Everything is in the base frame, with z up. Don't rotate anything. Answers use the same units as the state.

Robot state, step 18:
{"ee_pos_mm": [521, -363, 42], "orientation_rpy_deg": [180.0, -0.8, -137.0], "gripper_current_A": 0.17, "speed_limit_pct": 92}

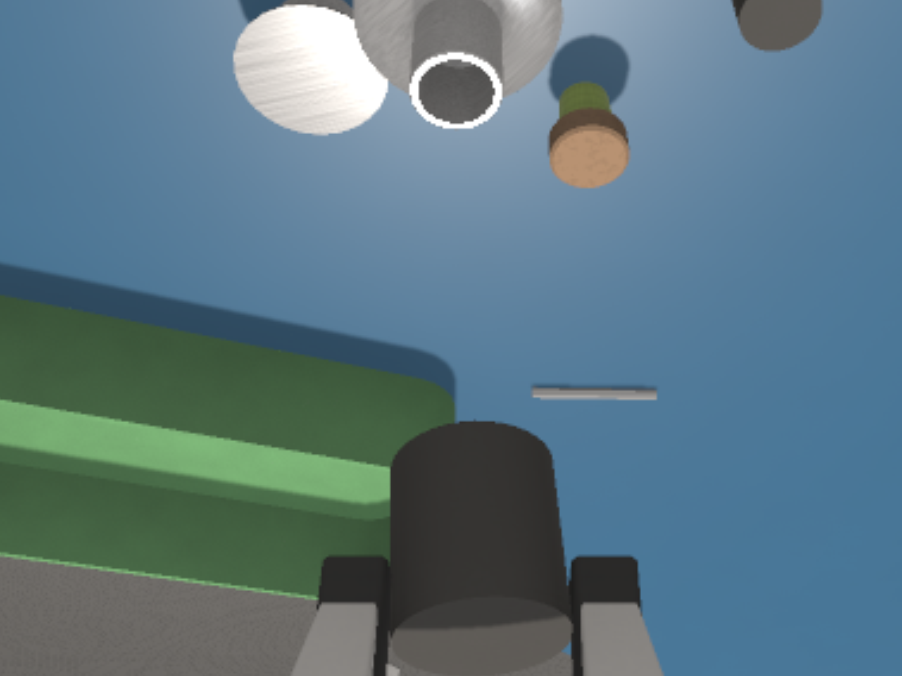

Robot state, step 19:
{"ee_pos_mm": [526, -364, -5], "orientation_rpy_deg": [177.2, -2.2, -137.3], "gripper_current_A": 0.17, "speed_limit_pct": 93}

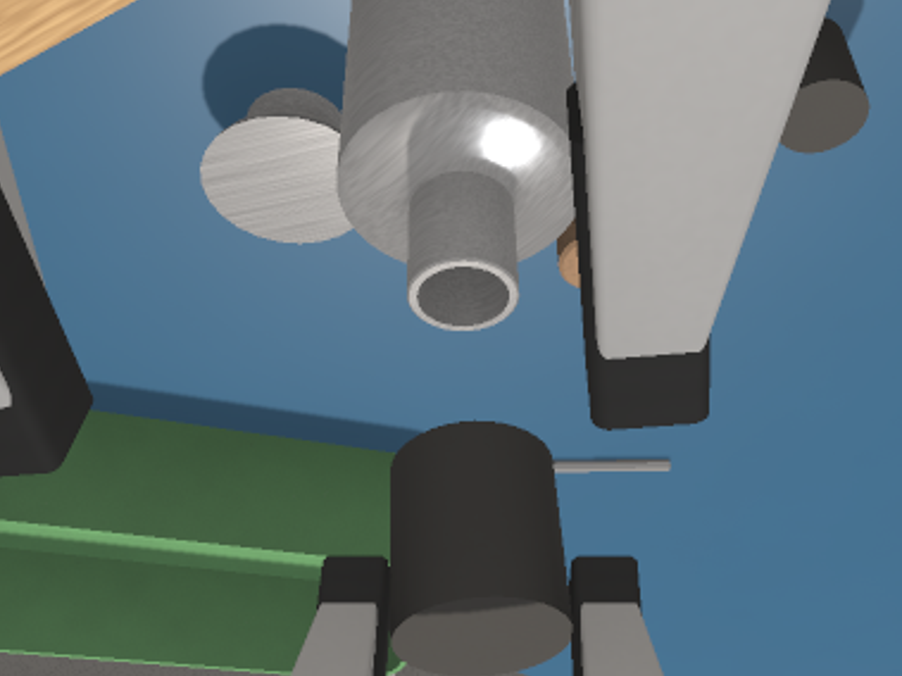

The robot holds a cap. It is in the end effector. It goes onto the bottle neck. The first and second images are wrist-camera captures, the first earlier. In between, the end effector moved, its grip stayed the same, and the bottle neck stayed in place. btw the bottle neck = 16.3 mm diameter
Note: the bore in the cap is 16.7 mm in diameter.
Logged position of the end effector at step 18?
[521, -363, 42]
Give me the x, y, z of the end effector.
[526, -364, -5]
